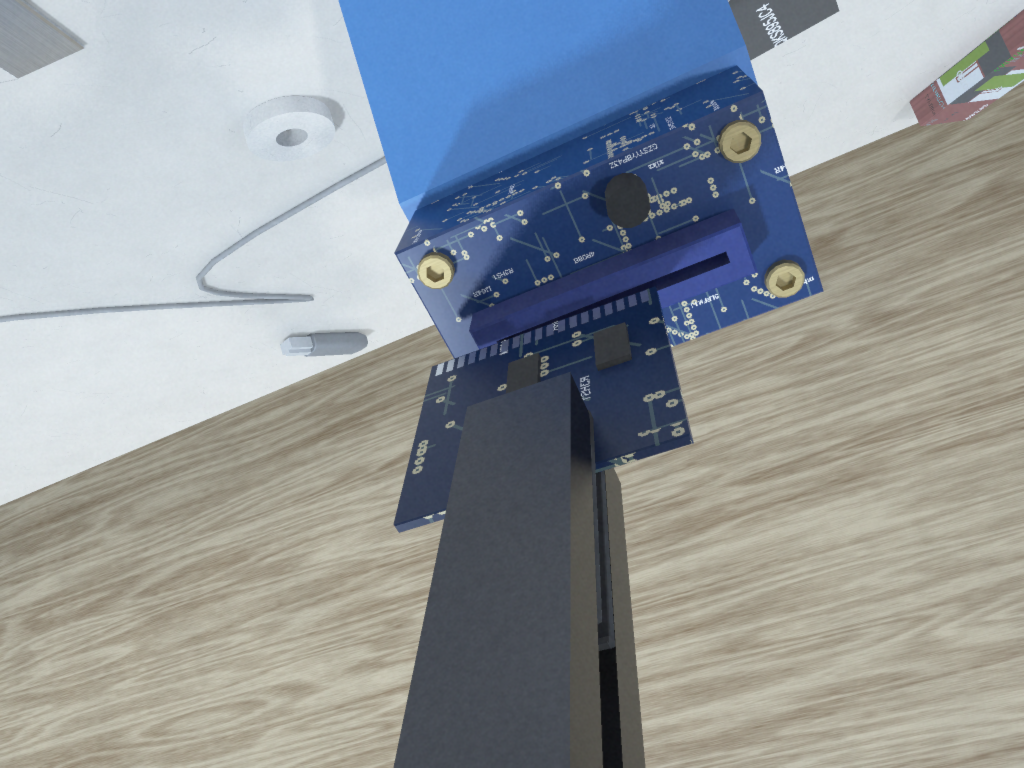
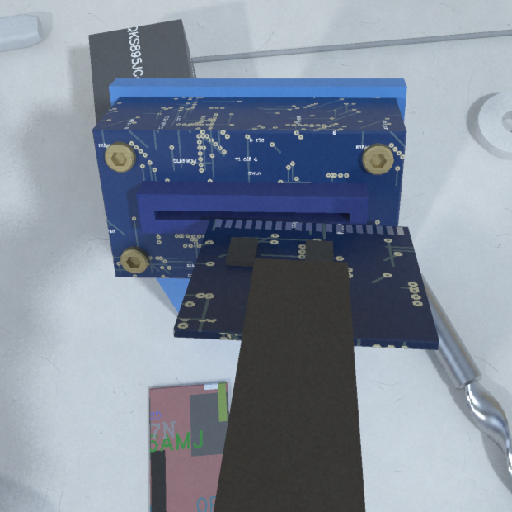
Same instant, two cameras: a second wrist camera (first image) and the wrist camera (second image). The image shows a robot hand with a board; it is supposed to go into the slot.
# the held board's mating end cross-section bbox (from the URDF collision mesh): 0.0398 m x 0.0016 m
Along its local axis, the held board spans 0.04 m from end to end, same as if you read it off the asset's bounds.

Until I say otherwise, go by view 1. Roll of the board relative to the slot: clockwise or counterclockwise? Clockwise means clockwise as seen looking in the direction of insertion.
clockwise
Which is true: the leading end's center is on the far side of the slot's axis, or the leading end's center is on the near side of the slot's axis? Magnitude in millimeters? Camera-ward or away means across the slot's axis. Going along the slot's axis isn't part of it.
3.7 mm to the far side
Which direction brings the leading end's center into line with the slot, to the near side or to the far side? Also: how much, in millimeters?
3.7 mm to the near side
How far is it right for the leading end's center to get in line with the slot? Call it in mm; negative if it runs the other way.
+11.1
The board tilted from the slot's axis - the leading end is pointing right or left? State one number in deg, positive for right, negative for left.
-1
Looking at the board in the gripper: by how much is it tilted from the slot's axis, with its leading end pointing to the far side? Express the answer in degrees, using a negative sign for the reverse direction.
-2
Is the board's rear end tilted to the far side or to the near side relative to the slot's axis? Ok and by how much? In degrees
2 deg to the far side
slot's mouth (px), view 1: (608, 303)
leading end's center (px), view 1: (541, 331)
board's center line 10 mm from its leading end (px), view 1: (540, 362)
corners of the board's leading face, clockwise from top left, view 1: (432, 365), (654, 285), (657, 294), (436, 373)
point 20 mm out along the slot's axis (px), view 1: (614, 362)
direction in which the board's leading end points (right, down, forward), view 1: [0.05, -0.54, 0.84]
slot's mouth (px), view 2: (251, 216)
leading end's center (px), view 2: (308, 225)
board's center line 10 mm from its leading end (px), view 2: (307, 248)
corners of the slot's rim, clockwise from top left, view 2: (154, 210), (350, 213), (349, 222), (155, 219)
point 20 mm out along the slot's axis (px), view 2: (241, 267)
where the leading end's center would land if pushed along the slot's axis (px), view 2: (308, 220)
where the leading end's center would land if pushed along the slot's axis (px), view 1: (541, 325)
